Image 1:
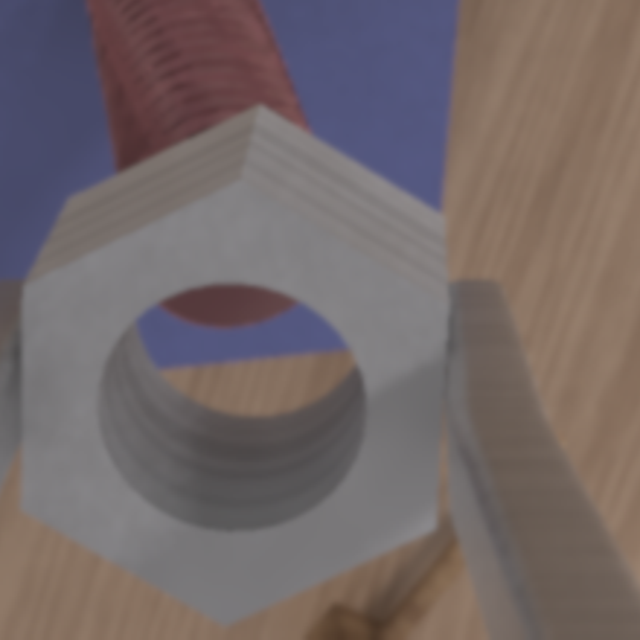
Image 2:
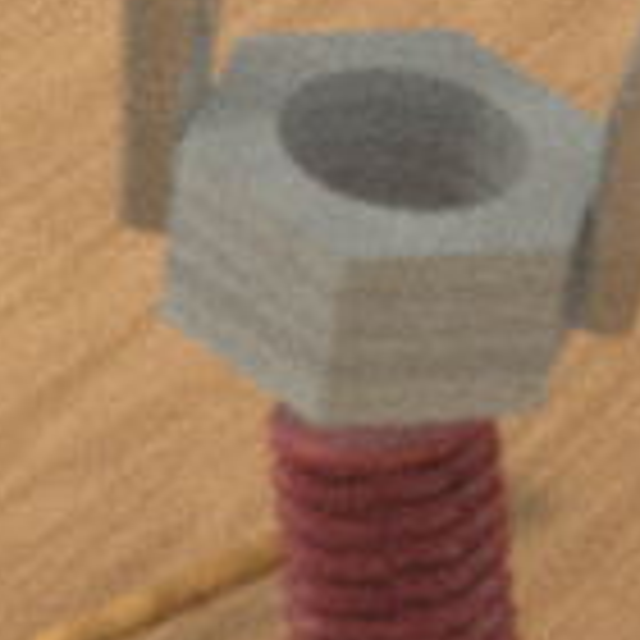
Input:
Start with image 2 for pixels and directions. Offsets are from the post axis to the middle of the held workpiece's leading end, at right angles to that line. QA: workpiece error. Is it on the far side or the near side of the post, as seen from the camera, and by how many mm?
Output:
Far side, 0.7 mm
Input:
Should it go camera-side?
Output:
Yes.
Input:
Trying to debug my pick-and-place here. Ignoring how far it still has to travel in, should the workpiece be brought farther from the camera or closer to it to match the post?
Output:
Closer
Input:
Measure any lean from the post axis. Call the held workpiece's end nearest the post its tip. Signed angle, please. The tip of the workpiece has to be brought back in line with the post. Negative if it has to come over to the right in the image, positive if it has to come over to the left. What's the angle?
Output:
-12°
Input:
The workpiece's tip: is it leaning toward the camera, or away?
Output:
away
